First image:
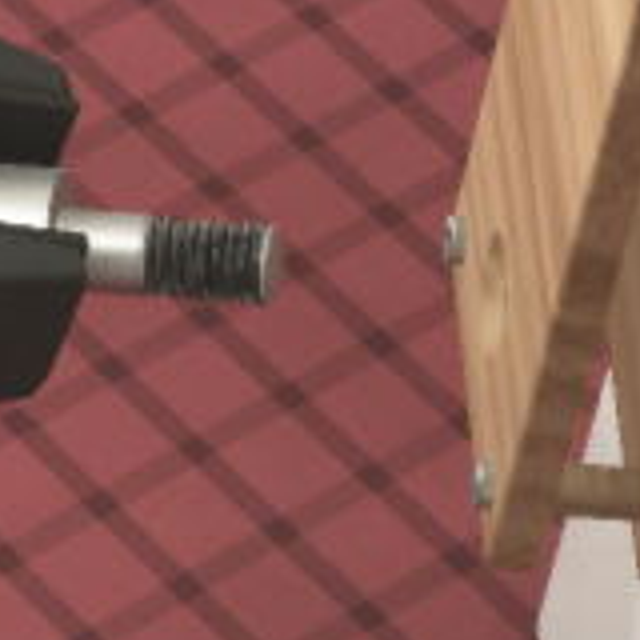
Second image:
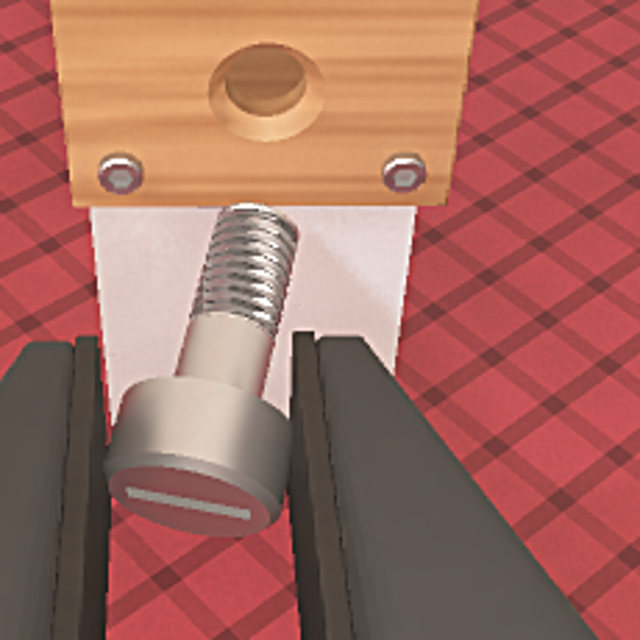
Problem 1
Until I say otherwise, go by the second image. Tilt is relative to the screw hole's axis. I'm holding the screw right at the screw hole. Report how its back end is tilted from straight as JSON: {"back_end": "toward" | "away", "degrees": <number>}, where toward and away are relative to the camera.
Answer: {"back_end": "away", "degrees": 14}
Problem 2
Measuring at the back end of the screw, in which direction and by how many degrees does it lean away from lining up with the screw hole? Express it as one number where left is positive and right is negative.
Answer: +15°
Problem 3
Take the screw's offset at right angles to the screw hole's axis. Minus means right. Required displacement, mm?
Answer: -1.6 mm
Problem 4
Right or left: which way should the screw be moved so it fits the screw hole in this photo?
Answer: right
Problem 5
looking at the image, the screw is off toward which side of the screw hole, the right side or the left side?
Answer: the left side
